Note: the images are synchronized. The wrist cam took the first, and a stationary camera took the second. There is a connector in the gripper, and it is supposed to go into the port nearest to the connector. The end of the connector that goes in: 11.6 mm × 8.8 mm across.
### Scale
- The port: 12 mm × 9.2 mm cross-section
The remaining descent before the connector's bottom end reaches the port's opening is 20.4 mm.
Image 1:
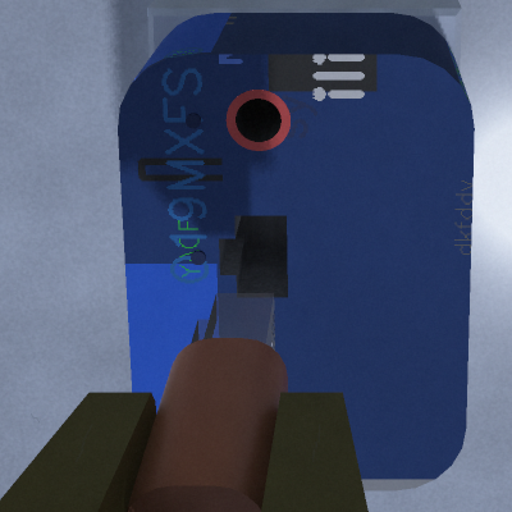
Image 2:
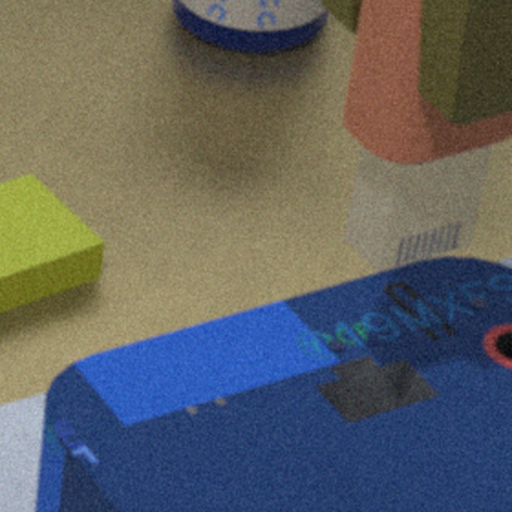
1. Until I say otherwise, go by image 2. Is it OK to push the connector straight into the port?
Yes. It's lined up and straight, so slide it straight in.
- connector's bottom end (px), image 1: x=246, y=337
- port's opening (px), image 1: x=261, y=257
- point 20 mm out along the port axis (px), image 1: x=246, y=334
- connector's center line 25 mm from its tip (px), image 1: x=218, y=479
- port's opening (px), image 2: x=377, y=390
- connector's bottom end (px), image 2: x=406, y=243
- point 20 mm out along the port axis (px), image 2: x=406, y=246
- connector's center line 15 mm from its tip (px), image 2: x=430, y=125
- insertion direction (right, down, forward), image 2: [0.00, 0.73, 0.68]
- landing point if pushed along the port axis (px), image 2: x=376, y=391
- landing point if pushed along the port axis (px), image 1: x=262, y=257
